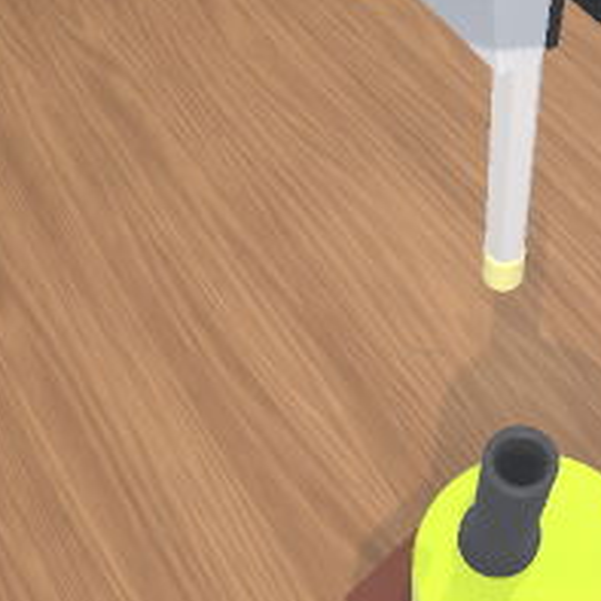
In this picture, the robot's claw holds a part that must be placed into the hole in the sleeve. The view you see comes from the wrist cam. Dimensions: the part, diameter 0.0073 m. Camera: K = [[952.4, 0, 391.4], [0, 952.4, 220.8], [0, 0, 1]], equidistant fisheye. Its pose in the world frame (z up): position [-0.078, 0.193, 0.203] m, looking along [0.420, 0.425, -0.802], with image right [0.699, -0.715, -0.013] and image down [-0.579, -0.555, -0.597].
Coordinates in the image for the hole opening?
(521, 459)
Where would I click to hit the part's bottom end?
(502, 276)
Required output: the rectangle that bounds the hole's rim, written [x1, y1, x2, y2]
[495, 435, 548, 484]
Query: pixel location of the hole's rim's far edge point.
(526, 436)
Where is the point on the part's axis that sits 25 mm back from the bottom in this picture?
(509, 190)
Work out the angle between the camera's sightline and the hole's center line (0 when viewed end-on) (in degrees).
23 deg
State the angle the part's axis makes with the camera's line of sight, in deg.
34 deg
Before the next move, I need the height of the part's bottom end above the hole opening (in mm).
0.3 mm
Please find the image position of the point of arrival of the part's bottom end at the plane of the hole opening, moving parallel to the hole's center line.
(502, 277)
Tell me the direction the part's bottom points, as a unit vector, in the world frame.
[0.02, -0.03, -1.00]
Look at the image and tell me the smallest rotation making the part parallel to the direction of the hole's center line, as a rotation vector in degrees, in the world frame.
[2, 1, 0]
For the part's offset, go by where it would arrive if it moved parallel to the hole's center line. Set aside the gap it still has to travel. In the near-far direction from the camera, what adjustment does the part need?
Move it nearer the camera.
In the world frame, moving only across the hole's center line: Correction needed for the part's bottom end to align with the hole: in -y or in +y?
-y
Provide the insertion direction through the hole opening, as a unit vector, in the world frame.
[0.00, 0.00, -1.00]
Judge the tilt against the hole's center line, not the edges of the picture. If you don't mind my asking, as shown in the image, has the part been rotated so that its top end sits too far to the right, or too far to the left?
Its top end sits 2° too far to the left.
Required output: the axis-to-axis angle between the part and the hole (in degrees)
2 deg
